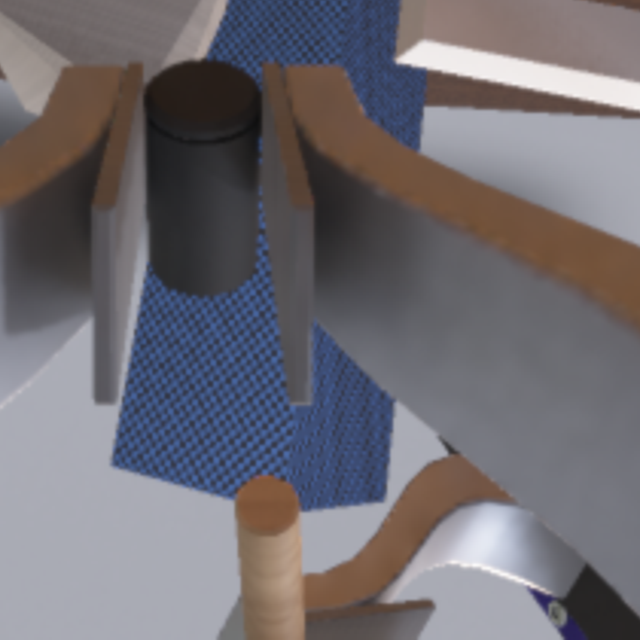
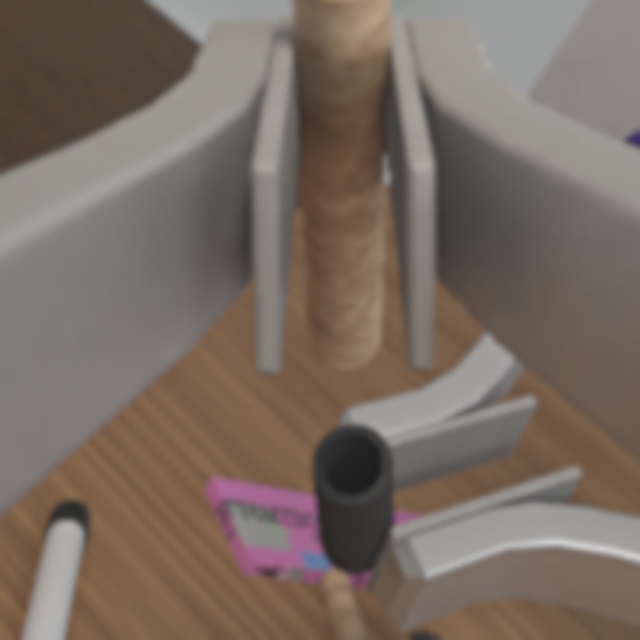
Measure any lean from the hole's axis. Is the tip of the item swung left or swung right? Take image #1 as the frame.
It's swung left.

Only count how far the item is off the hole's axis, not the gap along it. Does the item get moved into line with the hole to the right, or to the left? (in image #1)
left

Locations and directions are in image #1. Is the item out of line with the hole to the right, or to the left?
right

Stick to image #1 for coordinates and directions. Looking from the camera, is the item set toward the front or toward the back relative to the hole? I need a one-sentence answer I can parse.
It is set toward the back.

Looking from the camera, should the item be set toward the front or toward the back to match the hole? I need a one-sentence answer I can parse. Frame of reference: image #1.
It should be set toward the front.

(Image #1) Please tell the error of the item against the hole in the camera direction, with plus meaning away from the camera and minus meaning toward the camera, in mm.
+3.7 mm
